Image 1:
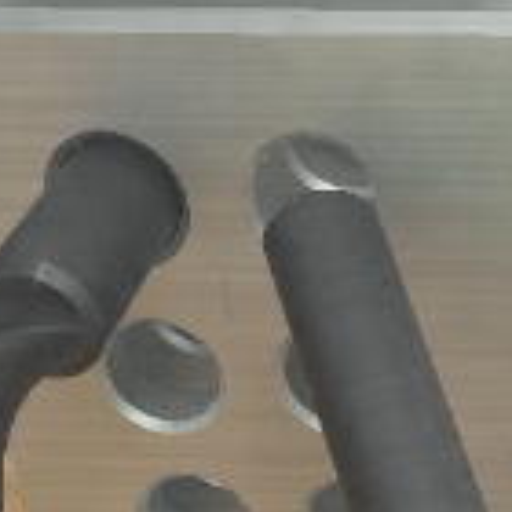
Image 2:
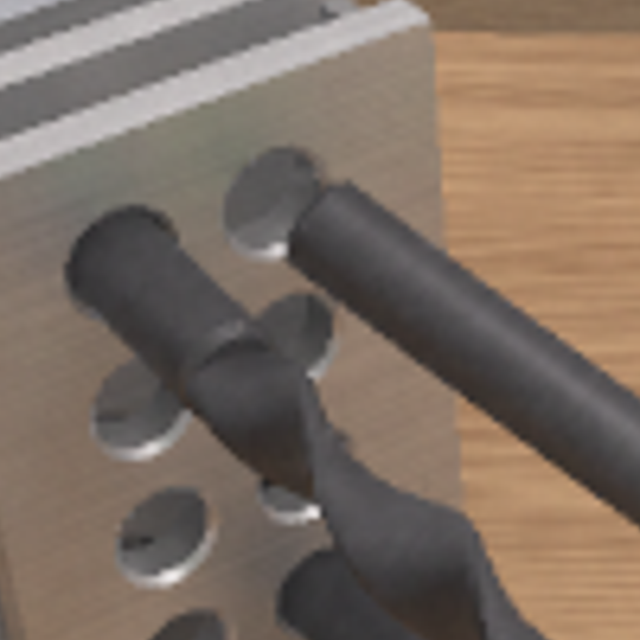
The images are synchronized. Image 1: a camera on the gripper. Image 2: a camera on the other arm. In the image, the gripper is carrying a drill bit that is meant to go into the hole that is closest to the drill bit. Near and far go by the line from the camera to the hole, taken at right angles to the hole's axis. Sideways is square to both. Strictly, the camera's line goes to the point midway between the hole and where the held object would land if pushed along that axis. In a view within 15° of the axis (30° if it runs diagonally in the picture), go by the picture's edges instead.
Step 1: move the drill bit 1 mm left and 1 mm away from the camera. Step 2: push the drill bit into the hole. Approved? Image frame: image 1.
Not yet. Swing the drill bit's rear end 31 degrees left and 12 degrees toward the camera, pivoting on its leading end. Then make that move, and push it straight in.
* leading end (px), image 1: (318, 225)
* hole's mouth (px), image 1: (313, 204)
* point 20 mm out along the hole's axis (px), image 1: (271, 301)
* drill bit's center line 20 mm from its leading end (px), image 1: (377, 394)
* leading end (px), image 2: (311, 217)
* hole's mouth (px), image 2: (276, 203)
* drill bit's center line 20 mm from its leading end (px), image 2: (453, 324)
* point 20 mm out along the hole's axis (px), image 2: (370, 285)
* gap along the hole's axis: 5 mm
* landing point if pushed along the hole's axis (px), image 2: (287, 196)
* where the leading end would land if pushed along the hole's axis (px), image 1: (328, 202)
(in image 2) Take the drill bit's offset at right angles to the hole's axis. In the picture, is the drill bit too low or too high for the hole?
It's too high in the picture.
